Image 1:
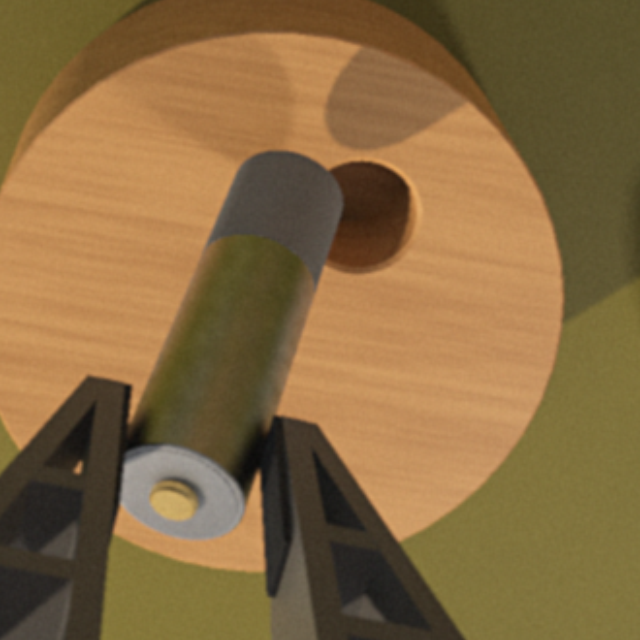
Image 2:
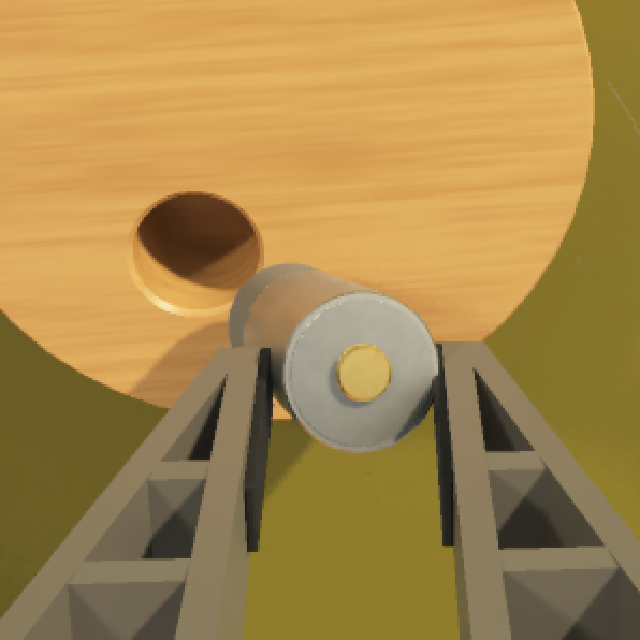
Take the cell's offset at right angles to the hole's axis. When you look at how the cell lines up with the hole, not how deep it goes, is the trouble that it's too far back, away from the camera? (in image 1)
No

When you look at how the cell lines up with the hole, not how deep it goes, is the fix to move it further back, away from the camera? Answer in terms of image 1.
Yes

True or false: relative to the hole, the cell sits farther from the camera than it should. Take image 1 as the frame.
False

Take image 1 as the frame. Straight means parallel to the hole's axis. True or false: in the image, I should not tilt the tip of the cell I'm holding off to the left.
False

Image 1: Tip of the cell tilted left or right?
Right

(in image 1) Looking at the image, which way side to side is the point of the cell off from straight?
Right

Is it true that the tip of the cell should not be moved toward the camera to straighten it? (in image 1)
Yes

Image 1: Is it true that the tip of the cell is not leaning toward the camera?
No

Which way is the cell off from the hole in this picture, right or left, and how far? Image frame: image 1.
Left, 9 mm

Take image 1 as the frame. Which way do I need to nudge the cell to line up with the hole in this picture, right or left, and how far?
Right, 9 mm

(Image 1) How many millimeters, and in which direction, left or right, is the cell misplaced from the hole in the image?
9 mm, left
